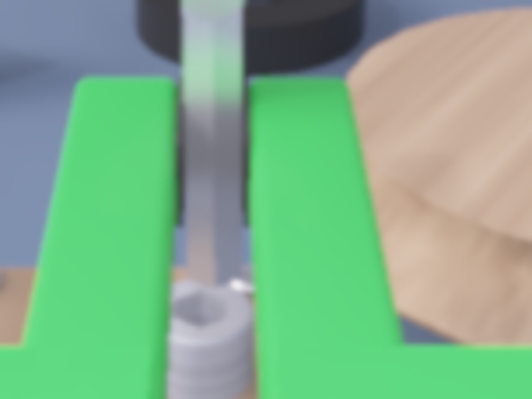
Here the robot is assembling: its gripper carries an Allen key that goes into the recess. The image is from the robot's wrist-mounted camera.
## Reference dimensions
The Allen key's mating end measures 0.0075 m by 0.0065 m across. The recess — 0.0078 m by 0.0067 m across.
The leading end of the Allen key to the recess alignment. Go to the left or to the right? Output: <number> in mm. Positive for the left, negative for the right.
2
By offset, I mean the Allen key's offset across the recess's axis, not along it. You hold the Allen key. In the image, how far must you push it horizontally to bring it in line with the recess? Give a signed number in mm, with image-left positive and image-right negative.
+2 mm
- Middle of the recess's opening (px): [200, 308]
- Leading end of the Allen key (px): [214, 273]
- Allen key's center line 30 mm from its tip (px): [212, 56]
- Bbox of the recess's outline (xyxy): [173, 291, 227, 326]
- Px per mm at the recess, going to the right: 8.0
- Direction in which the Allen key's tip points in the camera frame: [0.01, 0.89, 0.45]
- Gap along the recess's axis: 4 mm
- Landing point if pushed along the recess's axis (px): [214, 301]
